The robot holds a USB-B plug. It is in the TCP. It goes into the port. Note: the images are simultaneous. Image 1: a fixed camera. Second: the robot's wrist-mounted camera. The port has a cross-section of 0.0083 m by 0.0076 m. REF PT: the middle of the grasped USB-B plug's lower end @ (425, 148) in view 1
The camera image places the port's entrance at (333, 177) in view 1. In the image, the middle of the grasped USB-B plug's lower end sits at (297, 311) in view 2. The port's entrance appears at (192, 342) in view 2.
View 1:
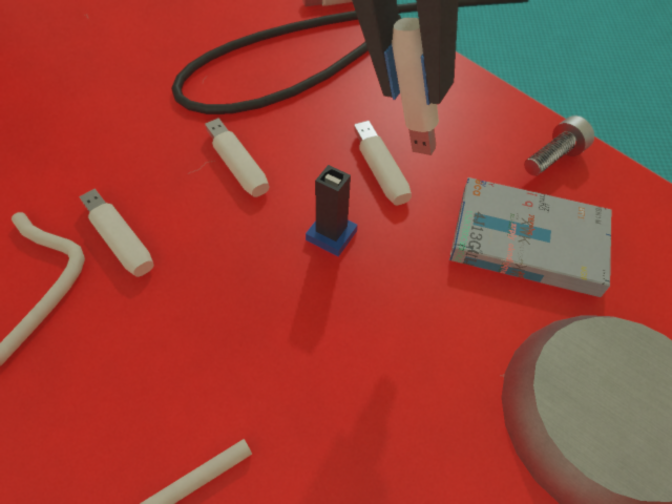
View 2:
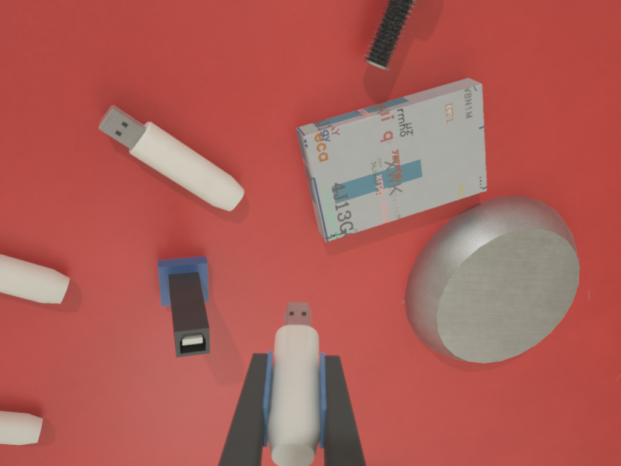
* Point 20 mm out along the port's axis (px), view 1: (333, 142)
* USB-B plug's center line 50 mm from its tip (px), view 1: (409, 30)
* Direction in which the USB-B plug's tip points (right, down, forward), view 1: [0.23, 0.63, 0.75]
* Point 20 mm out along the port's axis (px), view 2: (198, 384)
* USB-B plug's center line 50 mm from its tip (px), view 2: (293, 448)
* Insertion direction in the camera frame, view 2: [-0.26, -0.45, 0.85]
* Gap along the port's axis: 16.6 mm
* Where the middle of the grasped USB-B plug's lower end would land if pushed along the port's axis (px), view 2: (285, 282)
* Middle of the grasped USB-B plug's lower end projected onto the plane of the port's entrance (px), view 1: (419, 176)
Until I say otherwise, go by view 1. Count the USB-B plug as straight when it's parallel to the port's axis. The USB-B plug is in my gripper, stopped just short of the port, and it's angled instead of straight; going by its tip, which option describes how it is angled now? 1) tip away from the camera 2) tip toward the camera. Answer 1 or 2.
2
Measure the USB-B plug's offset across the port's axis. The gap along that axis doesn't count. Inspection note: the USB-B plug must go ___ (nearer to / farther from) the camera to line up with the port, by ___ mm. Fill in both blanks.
Nearer to, 5.9 mm
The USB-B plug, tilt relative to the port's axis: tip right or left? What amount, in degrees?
Right, 15 degrees
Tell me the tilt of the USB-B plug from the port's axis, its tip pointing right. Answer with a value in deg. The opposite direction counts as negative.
15
